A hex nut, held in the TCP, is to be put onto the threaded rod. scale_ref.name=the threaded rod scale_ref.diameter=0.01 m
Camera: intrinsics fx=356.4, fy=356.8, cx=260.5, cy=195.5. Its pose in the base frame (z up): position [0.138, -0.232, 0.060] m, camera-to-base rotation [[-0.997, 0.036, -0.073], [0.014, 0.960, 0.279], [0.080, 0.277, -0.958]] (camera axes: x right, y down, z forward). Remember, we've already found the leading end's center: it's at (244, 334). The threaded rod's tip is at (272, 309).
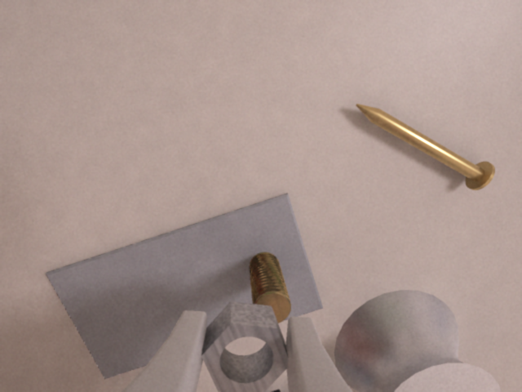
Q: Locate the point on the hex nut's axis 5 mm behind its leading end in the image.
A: (245, 349)
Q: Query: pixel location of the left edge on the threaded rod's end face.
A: (253, 311)
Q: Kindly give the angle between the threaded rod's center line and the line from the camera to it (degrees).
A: 34
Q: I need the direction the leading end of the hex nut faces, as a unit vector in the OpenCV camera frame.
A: [-0.10, -0.24, 0.96]
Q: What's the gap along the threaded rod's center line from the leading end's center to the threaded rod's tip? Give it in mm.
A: 9.9 mm
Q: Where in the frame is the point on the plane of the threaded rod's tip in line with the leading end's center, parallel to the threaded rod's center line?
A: (243, 309)
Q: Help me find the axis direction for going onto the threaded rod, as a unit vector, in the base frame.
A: [0.00, 0.00, -1.00]
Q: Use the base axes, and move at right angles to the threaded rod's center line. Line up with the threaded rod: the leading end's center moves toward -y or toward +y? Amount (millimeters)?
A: 0.5 mm +y
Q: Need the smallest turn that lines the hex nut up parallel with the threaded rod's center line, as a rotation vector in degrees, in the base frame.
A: [-2, 1, 0]
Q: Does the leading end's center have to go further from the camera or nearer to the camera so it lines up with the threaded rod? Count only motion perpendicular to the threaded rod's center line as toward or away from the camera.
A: further
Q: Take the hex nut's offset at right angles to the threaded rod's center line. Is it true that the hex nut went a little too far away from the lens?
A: No
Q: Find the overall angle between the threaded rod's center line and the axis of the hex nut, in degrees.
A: 2
